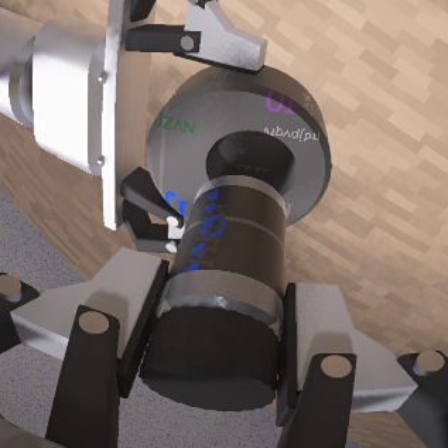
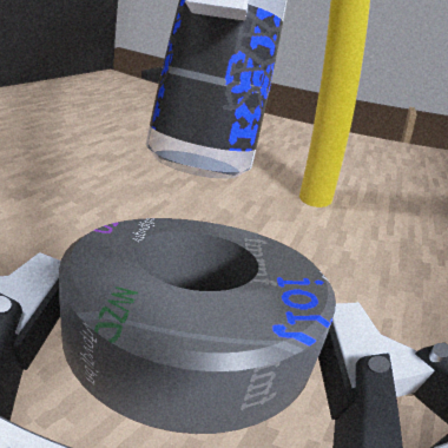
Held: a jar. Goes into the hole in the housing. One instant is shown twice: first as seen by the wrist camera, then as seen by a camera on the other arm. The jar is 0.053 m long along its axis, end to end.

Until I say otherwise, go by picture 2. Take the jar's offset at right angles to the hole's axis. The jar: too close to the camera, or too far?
Too close
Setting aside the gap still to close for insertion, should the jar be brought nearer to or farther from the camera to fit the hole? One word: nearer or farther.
farther
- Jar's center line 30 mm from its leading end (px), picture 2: x=227, y=25
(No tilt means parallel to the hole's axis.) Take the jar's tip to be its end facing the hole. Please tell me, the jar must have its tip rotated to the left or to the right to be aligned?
To the right.
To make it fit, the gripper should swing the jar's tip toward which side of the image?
Right
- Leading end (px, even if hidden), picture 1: x=241, y=204
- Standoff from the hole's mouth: 23 mm
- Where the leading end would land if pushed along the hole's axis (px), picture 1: x=249, y=161
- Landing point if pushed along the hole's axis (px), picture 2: x=182, y=257
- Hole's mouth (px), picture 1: x=250, y=169
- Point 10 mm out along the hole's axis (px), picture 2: x=202, y=219
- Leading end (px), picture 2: x=196, y=163
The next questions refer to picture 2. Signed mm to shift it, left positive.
-3 mm
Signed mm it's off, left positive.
3 mm
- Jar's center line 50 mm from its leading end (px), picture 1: x=208, y=376
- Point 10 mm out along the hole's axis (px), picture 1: x=247, y=187
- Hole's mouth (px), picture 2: x=197, y=257
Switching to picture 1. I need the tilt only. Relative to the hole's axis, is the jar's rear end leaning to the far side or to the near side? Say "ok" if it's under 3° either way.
Far side
